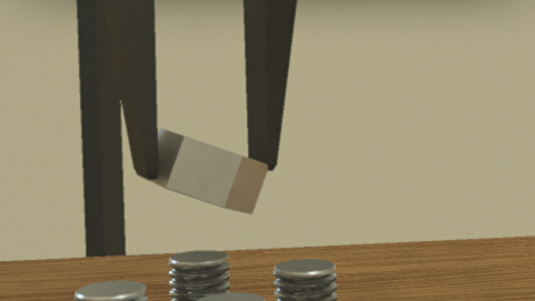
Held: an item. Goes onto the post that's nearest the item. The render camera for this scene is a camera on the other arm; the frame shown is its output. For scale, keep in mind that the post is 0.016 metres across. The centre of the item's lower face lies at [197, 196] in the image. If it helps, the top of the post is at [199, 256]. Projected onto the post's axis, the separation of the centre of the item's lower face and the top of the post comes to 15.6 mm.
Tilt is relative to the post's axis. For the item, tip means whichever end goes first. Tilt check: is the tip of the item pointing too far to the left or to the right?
left

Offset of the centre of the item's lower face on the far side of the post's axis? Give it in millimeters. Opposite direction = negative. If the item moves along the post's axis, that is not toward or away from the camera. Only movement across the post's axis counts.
0.0

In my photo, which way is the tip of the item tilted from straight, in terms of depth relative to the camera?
Toward the camera

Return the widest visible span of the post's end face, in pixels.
57

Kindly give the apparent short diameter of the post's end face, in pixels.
12

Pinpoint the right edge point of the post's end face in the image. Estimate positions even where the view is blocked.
[227, 254]

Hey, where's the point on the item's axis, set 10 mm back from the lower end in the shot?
[210, 159]

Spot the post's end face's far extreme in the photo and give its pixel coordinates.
[198, 250]

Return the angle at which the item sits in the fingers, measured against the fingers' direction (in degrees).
21.6

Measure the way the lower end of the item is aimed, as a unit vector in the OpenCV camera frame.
[-0.32, 0.94, -0.09]

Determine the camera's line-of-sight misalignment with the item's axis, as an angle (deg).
87.0

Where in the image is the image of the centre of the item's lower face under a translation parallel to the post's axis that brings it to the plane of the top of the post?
[199, 256]
